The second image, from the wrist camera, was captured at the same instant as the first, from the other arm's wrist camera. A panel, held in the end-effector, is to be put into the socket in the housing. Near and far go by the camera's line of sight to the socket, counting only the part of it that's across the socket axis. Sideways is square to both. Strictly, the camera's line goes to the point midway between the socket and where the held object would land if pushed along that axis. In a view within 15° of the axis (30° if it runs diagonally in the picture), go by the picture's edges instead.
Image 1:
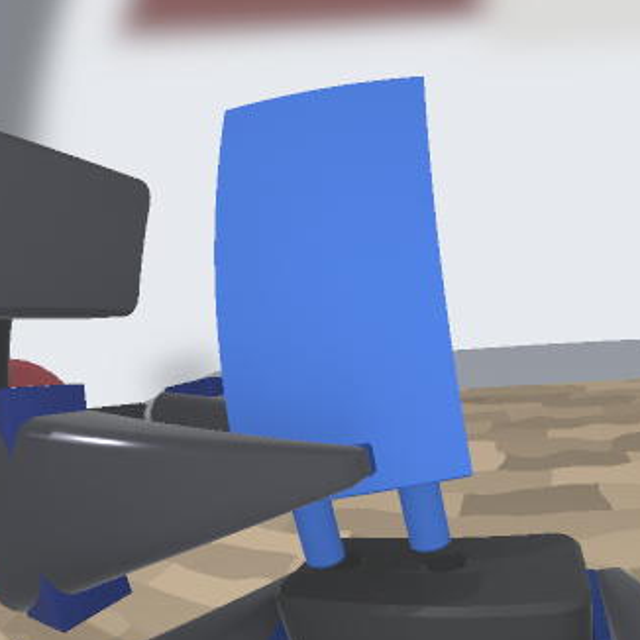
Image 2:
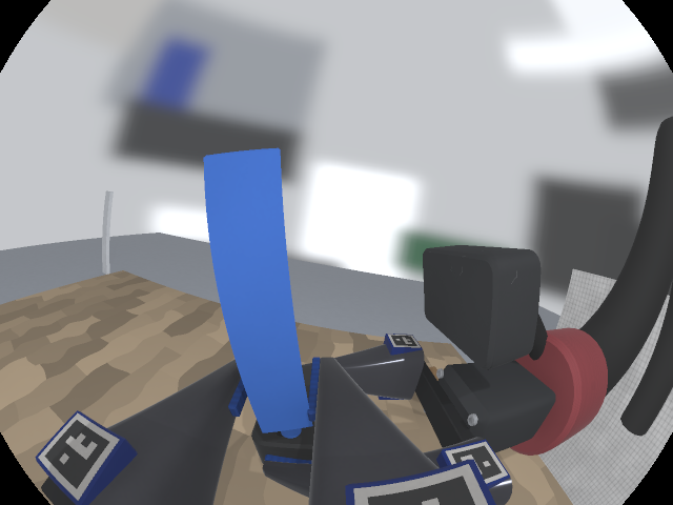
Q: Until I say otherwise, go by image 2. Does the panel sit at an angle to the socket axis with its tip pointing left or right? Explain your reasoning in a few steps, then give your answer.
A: Tip at [288, 411]
50 mm back along its center line: [259, 276]
If it were straight, that would be at [268, 272]
The difference has a component of 9.2 px left
At about 3.79 px/mm, that's 9.2 / 3.79 = 2.4 mm
Its back end leans asin(2.4 / 50) = 3° that way, so its tip points right
Final answer: Right
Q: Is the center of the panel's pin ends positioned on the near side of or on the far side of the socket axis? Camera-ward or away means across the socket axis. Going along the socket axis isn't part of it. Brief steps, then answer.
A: Image 2: tip at [288, 411], socket at [287, 410]
Image 1: tip at [378, 554], socket at [391, 560]
Let g be the gap along the axis, d the offset away from image 2's camera, and s the offset to the right in image 2
s ≈ 0.0 mm
In image 2 it looks -0.5 mm out along the axis: 0.72 g + 0.7 d = -0.5
In image 1 it looks -2.0 mm across the axis (right is positive): 0.99 d - 0.1 s = -2.0
Solving: g = 1.3 mm, d = -2.0 mm
Final answer: Near side
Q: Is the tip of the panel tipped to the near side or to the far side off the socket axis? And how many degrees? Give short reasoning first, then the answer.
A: Tip at [288, 411]
50 mm back along its center line: [259, 276]
If it were straight, that would be at [268, 272]
The difference has a component of 2.8 px to the near side
At about 0.76 px/mm, that's 2.8 / 0.76 = 3.7 mm
Its back end leans asin(3.7 / 50) = 4° that way, so its tip points to the far side
Final answer: Far side, 4 degrees
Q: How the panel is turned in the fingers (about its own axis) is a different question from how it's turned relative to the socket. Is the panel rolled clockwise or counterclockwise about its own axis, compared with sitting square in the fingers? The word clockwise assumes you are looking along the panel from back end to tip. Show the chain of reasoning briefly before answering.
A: Across its tip, its midline runs from [278, 413] to [297, 410]
Square in the fingers, that would run from [278, 411] to [297, 412]
So it's rolled about 14° counterclockwise
Final answer: Counterclockwise
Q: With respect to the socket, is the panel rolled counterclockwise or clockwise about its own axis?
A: Counterclockwise
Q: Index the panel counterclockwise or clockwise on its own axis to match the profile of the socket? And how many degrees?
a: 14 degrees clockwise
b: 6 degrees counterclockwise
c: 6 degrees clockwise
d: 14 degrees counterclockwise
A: a
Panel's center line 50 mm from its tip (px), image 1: [328, 246]
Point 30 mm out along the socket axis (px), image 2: [276, 339]
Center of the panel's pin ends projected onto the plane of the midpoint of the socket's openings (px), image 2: [288, 414]
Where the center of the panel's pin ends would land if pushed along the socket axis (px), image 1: [379, 561]
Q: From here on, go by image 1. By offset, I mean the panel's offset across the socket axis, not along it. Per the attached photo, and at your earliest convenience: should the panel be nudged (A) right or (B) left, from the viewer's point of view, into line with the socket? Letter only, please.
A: A
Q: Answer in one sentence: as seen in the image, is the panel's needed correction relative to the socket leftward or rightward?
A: Its needed correction is rightward.
